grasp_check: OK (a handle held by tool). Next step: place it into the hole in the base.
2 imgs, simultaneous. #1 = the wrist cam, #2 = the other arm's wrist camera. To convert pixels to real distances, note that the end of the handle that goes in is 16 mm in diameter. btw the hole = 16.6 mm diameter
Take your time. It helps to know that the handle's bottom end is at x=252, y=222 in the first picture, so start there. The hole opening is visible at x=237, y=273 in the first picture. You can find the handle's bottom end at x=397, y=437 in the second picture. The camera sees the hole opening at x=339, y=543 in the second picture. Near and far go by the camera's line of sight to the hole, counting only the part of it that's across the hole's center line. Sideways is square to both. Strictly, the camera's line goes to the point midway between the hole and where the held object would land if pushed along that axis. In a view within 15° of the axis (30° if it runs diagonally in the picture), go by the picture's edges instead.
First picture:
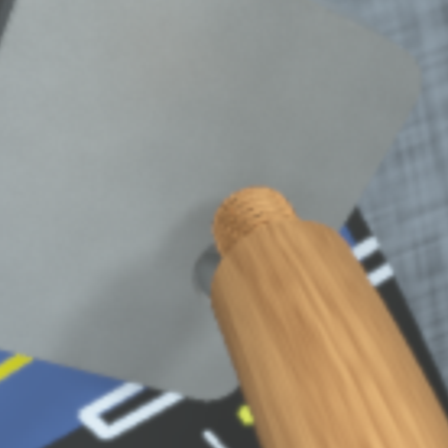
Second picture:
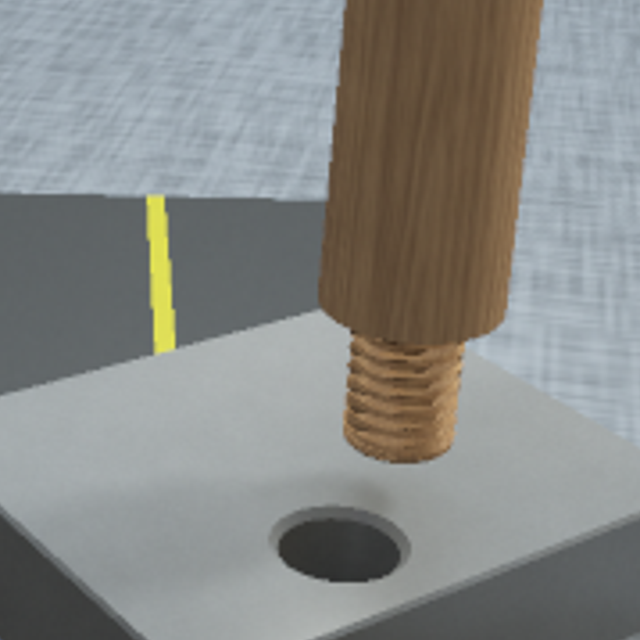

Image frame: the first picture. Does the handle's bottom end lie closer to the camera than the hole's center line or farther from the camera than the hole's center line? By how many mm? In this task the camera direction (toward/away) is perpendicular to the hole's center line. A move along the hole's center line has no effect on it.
Closer, 15.6 mm
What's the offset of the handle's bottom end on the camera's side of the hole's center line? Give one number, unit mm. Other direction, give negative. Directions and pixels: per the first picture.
15.6
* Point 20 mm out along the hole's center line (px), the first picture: x=263, y=334
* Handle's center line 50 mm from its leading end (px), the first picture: x=343, y=413
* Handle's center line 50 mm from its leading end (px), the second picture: x=434, y=87
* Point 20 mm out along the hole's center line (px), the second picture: x=351, y=411
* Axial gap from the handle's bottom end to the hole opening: 8.1 mm
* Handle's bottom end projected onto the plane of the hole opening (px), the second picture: x=391, y=488
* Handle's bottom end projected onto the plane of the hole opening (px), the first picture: x=241, y=200
